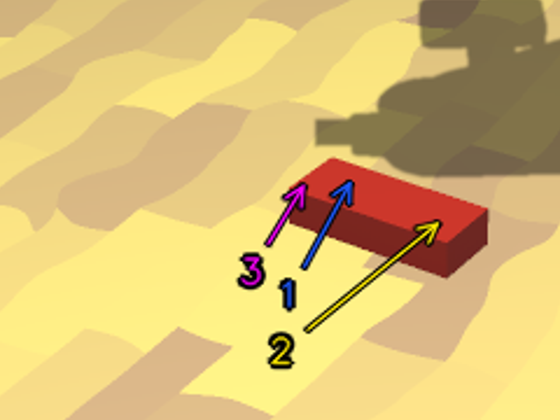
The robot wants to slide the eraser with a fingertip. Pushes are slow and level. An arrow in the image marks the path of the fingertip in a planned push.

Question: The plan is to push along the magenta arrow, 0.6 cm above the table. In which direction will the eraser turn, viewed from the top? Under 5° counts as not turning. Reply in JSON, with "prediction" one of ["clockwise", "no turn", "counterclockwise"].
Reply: {"prediction": "clockwise"}
